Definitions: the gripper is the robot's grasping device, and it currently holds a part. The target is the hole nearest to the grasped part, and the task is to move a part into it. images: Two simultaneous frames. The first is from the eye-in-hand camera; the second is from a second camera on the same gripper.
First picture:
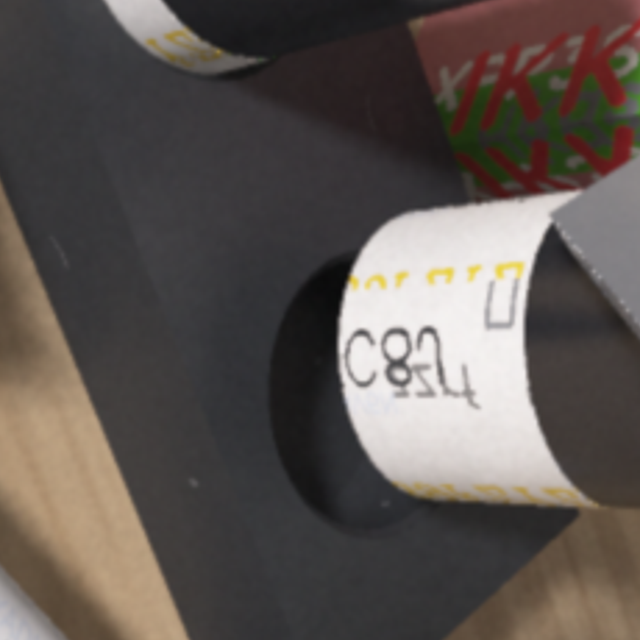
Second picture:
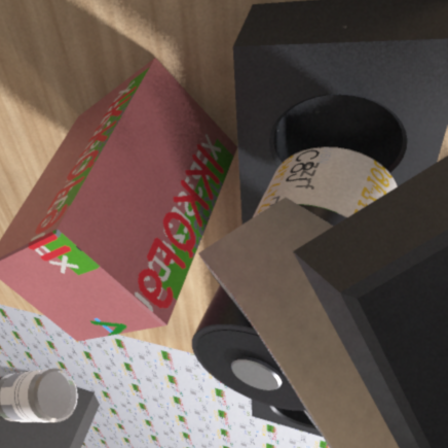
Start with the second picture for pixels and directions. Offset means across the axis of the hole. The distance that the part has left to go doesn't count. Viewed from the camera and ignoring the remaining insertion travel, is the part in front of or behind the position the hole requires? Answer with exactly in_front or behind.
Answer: behind

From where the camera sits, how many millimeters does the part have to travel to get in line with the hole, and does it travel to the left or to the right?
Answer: 2.1 mm, to the left

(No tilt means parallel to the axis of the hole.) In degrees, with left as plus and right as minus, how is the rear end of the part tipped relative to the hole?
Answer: +6°

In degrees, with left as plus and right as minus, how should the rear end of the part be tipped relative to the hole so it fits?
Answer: -6°
